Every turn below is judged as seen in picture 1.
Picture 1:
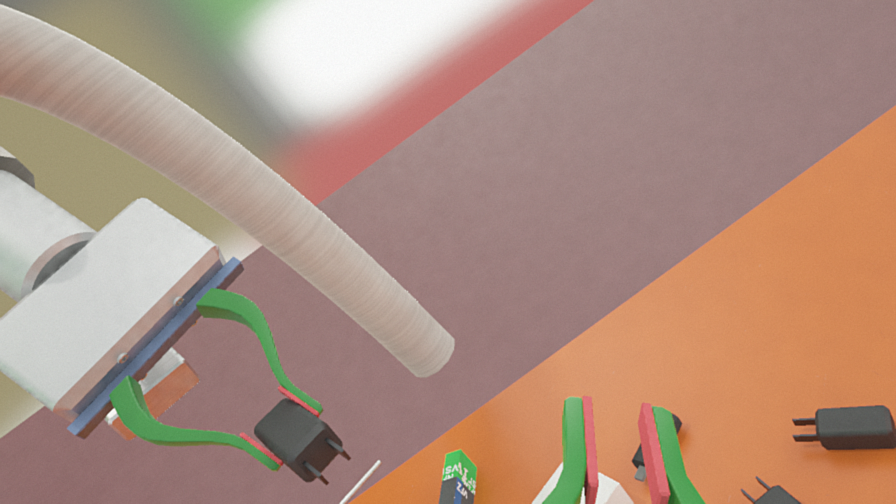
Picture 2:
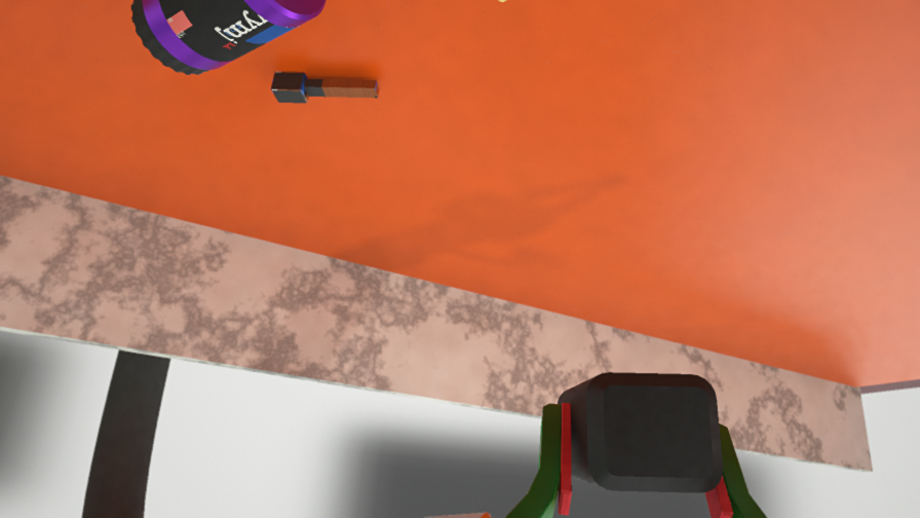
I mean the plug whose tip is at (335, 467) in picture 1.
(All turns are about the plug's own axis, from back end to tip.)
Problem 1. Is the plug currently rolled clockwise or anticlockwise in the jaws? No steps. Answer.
clockwise

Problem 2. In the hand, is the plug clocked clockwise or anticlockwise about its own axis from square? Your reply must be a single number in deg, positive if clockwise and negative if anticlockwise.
5.5
